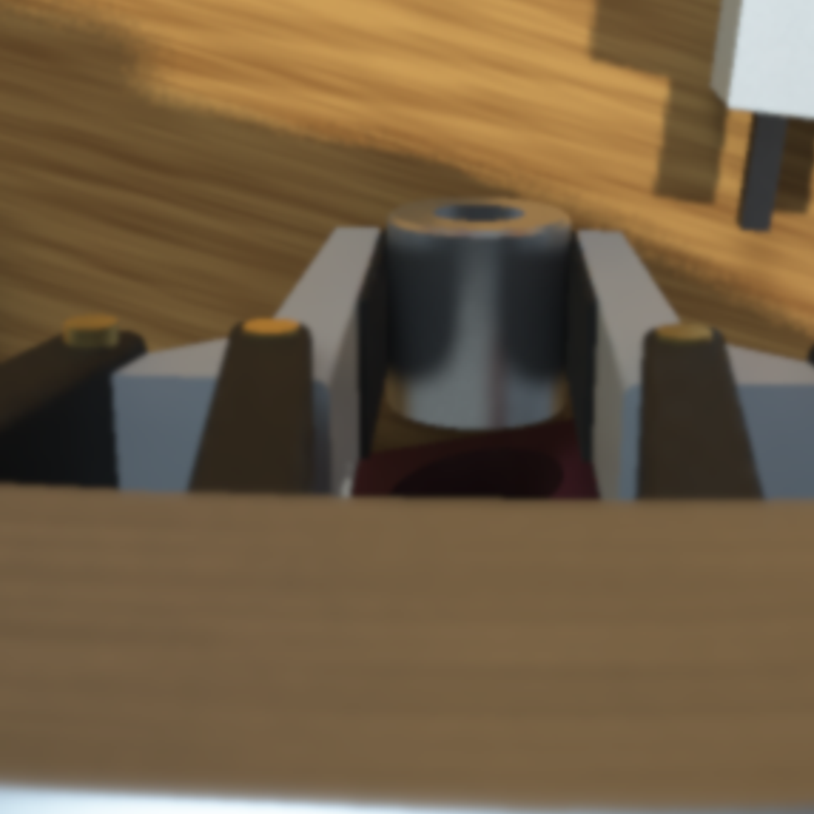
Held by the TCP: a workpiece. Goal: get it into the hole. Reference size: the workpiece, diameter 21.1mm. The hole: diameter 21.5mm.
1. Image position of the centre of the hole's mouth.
(474, 487)
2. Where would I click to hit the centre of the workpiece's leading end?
(476, 399)
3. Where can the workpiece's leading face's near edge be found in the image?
(484, 428)
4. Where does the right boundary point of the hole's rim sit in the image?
(562, 469)
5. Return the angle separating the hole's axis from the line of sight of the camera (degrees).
64
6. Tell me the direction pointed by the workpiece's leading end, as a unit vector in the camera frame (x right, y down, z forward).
[-0.02, 0.98, 0.22]
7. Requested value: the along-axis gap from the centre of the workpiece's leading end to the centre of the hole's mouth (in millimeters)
10.1
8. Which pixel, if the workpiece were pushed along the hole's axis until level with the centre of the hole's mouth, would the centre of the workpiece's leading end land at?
(491, 474)
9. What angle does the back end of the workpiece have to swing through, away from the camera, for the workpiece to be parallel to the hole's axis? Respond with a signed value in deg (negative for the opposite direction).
-4
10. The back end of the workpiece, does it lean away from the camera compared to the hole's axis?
yes
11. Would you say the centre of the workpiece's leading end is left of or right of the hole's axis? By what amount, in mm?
2.3 mm right
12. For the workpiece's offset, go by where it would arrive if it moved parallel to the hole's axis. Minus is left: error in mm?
2.3 mm
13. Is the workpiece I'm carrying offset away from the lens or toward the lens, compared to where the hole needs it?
It's offset away from the lens.
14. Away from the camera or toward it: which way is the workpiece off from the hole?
away
